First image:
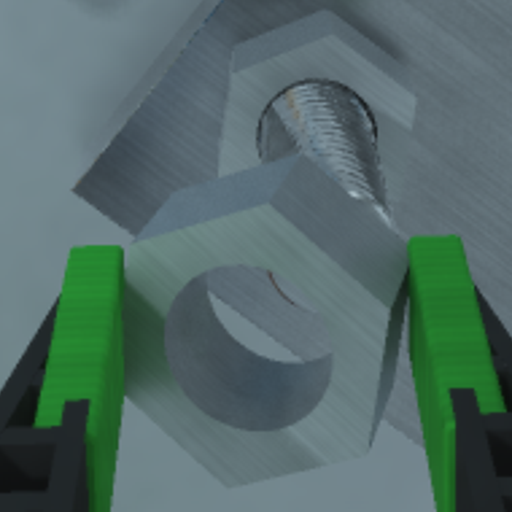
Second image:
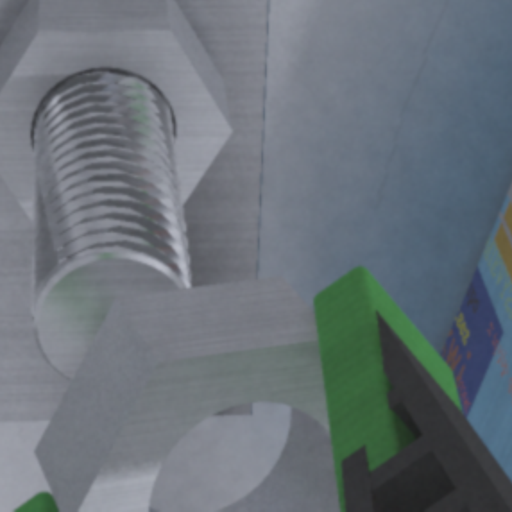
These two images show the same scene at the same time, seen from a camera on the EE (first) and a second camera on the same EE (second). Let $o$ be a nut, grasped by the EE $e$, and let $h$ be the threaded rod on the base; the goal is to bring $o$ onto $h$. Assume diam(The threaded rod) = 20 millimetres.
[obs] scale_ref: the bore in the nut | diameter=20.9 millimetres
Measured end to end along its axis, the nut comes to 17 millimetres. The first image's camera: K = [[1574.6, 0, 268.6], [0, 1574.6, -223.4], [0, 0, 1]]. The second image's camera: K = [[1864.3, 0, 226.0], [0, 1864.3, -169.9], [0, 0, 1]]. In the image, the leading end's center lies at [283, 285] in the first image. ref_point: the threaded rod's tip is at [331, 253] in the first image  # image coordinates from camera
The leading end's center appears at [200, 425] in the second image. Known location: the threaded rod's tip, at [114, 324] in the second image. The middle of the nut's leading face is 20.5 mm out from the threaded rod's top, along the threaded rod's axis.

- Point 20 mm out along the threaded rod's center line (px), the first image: [339, 318]
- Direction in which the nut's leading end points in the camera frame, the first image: [0.26, -0.13, 0.96]
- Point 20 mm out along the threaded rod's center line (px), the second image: [120, 430]
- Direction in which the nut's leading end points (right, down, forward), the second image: [-0.30, -0.15, 0.94]
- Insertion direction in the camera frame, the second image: [-0.09, -0.32, 0.94]
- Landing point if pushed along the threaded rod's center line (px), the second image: [187, 317]
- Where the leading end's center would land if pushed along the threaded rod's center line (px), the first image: [280, 222]

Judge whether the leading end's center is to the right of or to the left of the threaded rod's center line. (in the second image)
Right

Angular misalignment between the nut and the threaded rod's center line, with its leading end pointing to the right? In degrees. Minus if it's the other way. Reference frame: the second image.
-13

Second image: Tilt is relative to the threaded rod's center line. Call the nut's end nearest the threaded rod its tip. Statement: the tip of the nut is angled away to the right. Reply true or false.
false

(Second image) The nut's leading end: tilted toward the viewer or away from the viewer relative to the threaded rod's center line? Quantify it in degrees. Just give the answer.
9° away

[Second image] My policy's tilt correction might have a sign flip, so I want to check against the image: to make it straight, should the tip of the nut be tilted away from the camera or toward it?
The tip should be tilted toward the camera.

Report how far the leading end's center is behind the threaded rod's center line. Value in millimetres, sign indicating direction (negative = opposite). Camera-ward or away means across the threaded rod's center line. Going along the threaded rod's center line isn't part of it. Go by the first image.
-5

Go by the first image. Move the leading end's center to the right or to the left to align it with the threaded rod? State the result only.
Right

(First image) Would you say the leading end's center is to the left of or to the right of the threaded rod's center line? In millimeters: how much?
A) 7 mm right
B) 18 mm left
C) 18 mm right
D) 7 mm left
D
